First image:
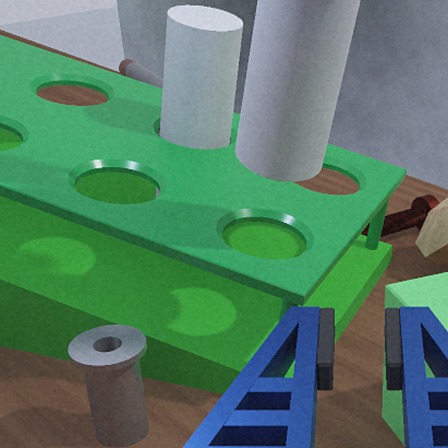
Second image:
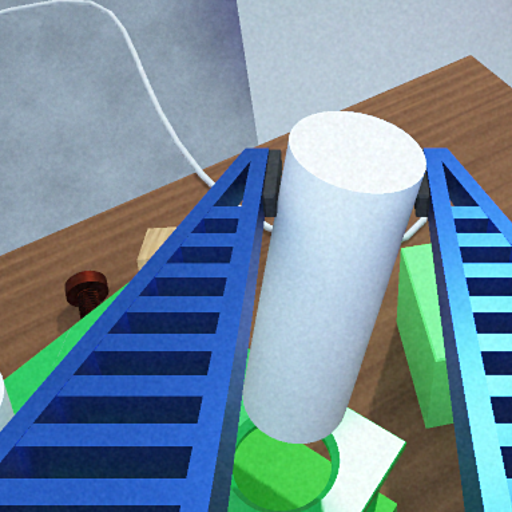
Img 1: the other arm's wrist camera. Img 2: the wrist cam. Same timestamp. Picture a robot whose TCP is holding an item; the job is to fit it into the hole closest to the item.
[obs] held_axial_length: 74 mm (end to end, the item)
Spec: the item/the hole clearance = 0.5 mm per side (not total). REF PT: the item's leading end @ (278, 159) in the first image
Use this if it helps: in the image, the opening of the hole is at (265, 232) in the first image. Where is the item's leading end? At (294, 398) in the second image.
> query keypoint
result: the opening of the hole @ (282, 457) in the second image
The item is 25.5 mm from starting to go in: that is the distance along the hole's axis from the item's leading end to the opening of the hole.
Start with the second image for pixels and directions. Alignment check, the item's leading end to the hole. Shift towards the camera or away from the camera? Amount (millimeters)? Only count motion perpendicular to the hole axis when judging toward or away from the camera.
0.1 mm towards
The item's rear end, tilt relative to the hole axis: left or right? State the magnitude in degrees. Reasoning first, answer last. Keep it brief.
Tip at (294, 398)
50 mm back along its center line: (333, 246)
If it were straight, that would be at (305, 245)
The difference has a component of 28.2 px right
At about 5.01 px/mm, that's 28.2 / 5.01 = 5.6 mm
Its rear end leans asin(5.6 / 50) = 6° that way, so its tip points left
So: 6° right
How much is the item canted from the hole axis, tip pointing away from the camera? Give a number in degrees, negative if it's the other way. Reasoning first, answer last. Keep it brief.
Tip at (294, 398)
50 mm back along its center line: (333, 246)
If it were straight, that would be at (305, 245)
The difference has a component of 1.7 px away from the camera
At about 3.43 px/mm, that's 1.7 / 3.43 = 0.5 mm
Its rear end leans asin(0.5 / 50) = 1° that way, so its tip points towards the camera
So: -1
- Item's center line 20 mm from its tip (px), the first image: (290, 96)
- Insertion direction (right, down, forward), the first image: [-0.19, 0.80, 0.57]
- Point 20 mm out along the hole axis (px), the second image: (285, 412)
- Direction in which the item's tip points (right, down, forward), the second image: [-0.20, 0.79, 0.58]
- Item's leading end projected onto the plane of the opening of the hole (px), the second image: (290, 457)
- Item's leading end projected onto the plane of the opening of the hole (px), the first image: (266, 236)
